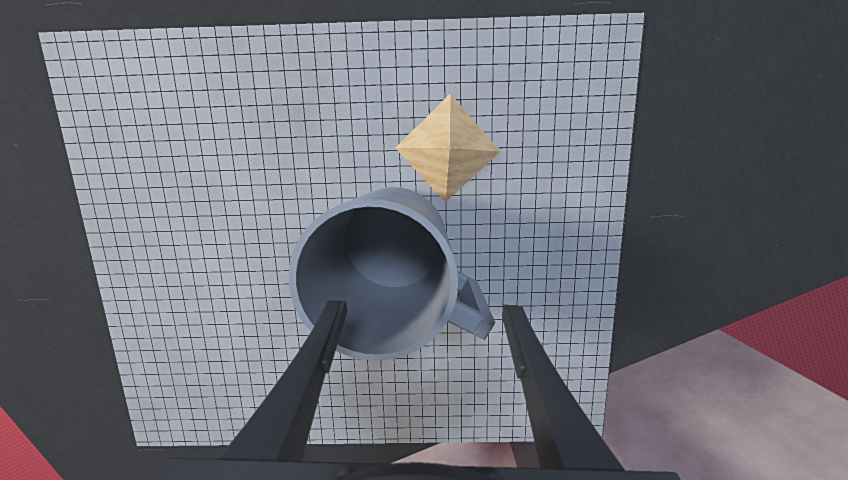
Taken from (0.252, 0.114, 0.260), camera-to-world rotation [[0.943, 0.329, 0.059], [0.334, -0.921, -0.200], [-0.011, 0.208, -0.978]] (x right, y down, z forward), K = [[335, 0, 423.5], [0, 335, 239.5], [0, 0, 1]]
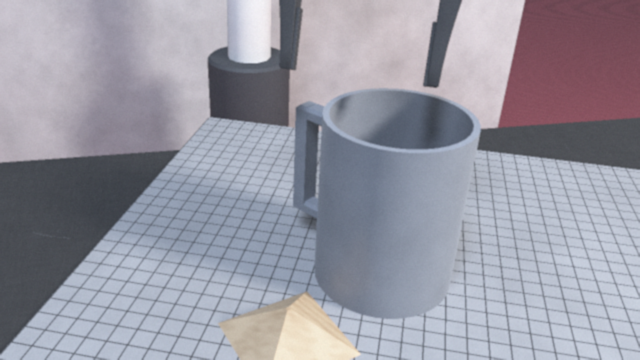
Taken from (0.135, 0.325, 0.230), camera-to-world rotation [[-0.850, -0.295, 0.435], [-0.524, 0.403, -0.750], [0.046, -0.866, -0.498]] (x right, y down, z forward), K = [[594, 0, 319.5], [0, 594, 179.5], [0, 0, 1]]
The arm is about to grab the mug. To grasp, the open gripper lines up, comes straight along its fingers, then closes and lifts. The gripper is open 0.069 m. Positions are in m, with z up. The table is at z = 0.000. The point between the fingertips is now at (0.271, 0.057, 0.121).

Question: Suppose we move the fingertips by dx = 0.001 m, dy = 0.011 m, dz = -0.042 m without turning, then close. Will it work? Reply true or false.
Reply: true

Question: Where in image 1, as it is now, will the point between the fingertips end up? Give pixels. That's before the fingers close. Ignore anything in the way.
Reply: (433, 259)

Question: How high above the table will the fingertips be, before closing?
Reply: 0.078 m

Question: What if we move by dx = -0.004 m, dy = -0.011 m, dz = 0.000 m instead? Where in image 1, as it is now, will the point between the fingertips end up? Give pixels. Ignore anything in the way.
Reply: (407, 325)

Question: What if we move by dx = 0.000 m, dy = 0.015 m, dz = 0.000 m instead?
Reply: (436, 277)
